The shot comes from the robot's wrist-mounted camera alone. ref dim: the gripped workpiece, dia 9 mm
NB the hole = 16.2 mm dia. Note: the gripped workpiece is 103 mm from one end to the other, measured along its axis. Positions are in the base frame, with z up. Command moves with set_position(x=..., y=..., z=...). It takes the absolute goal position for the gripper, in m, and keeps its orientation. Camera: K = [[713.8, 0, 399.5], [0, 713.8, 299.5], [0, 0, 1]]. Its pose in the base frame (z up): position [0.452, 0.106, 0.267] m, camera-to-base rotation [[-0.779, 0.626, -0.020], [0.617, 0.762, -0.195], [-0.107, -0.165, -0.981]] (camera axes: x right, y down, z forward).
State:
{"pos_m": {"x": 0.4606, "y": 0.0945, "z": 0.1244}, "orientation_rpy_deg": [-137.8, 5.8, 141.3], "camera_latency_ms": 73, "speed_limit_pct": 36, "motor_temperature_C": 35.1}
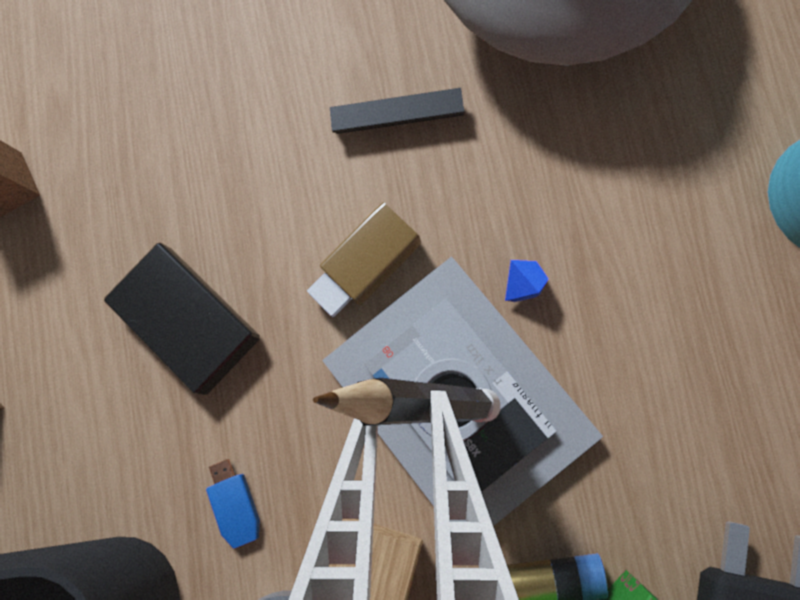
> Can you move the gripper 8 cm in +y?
set_position(x=0.4606, y=0.1745, z=0.1244)
